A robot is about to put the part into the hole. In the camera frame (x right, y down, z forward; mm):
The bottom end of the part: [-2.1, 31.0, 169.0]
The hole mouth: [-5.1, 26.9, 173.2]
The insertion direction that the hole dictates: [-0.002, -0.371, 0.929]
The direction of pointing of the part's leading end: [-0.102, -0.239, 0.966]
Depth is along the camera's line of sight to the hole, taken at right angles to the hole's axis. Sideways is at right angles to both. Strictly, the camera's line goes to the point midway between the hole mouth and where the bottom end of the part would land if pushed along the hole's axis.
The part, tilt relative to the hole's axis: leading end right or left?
left
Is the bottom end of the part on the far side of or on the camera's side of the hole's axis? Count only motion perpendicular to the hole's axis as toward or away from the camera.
far side
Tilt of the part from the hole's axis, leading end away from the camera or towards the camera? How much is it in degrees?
away, 8°
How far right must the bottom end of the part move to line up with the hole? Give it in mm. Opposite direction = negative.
-3.1
